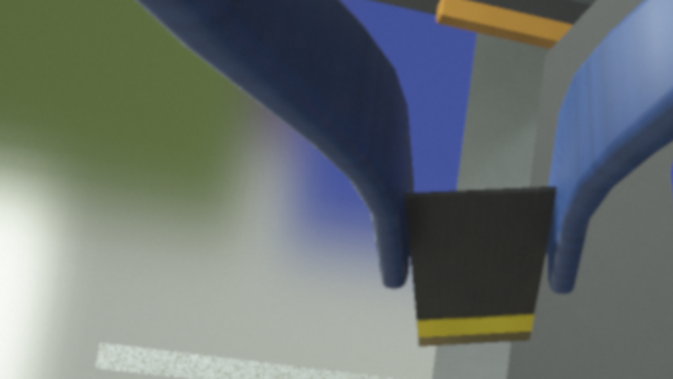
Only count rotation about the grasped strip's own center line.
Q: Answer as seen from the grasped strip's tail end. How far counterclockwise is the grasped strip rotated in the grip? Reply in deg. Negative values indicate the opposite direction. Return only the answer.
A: +6

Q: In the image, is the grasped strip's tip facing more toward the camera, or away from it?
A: away

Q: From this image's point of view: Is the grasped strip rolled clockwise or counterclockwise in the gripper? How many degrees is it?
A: counterclockwise, 6°

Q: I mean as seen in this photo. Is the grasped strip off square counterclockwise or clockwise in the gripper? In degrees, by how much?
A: counterclockwise, 6°
